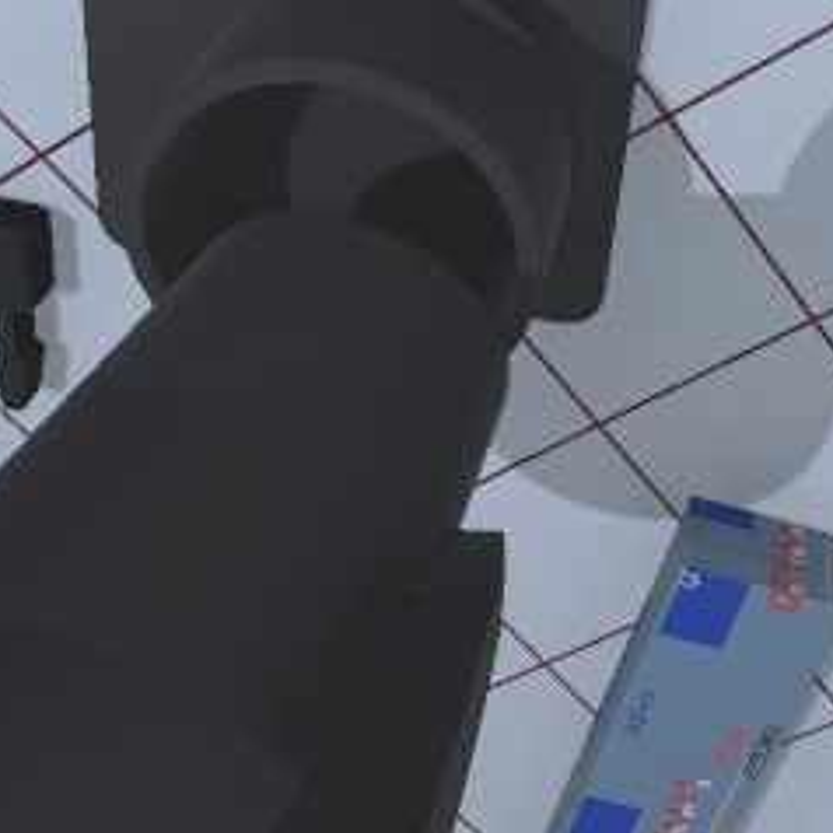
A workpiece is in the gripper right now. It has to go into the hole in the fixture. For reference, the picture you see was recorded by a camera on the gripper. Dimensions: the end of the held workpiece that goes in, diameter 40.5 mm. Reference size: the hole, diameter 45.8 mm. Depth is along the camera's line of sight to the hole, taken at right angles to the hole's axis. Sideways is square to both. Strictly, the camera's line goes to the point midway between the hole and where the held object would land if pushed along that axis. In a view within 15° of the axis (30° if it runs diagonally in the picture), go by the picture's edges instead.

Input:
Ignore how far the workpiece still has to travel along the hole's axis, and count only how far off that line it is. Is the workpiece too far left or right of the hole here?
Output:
right
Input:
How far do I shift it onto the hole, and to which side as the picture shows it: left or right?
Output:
7.0 mm to the left
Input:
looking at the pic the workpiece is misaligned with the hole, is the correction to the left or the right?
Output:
to the left
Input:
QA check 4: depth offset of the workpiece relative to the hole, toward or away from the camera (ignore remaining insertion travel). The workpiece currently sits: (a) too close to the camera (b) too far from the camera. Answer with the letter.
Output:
b
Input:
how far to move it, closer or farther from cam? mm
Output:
closer, 8.3 mm
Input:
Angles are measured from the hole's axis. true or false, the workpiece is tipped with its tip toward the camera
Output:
true
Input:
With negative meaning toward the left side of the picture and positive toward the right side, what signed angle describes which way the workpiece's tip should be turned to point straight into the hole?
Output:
-5°
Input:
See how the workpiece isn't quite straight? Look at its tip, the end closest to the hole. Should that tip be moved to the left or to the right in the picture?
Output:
Left
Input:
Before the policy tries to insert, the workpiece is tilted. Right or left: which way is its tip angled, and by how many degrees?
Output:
Right, 5 degrees
